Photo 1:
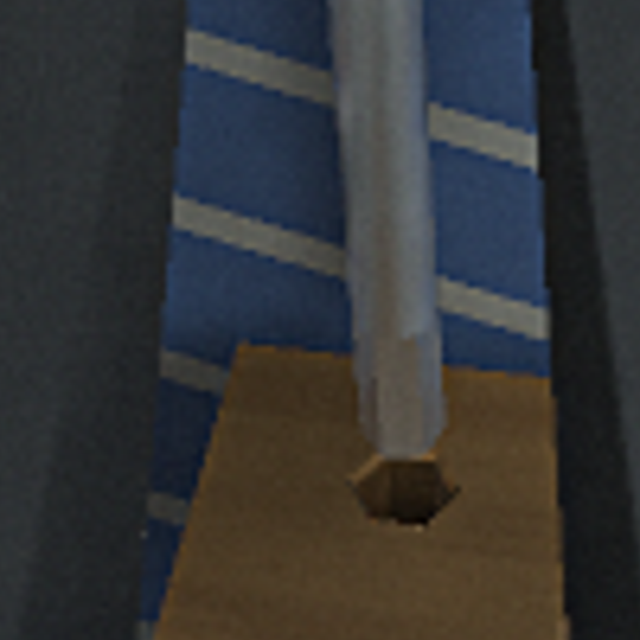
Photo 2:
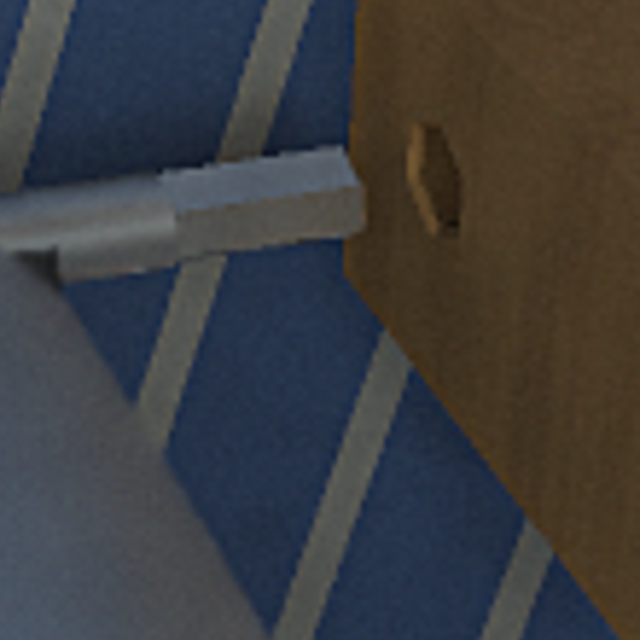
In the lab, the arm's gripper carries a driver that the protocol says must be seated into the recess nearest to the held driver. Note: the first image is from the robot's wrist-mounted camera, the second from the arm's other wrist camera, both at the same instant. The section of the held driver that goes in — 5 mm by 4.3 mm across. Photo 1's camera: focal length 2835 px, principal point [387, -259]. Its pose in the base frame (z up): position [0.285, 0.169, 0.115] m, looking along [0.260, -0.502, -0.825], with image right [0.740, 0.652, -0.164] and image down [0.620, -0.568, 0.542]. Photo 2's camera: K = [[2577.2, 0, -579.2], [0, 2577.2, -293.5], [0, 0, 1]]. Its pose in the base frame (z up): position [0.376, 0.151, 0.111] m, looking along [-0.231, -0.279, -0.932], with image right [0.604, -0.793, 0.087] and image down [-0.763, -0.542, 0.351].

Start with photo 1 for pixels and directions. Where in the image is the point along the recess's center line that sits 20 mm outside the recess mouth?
[400, 239]

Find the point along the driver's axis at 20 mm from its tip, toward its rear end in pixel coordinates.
[386, 176]

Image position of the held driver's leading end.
[403, 432]

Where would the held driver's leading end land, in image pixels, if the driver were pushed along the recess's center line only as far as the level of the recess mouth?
[403, 486]

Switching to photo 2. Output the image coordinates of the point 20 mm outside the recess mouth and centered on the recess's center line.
[58, 224]

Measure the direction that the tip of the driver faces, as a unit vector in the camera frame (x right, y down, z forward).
[0.99, -0.14, 0.03]

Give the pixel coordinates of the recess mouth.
[434, 179]

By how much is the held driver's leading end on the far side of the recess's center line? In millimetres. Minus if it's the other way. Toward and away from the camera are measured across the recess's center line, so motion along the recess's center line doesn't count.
-0.1

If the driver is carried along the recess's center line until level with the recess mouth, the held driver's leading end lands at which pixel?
[435, 180]

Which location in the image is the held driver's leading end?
[349, 190]

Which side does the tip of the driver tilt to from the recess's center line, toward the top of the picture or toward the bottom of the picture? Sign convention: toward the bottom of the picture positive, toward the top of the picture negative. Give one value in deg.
-1.6

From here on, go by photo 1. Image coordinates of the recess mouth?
[404, 485]

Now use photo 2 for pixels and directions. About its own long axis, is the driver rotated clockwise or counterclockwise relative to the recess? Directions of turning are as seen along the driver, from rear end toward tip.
counterclockwise

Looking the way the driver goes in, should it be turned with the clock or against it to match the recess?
With it

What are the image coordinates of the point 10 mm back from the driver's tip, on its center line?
[161, 219]

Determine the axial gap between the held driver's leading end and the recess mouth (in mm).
4.6

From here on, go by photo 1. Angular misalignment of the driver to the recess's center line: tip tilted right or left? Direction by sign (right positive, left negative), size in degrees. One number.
2.1
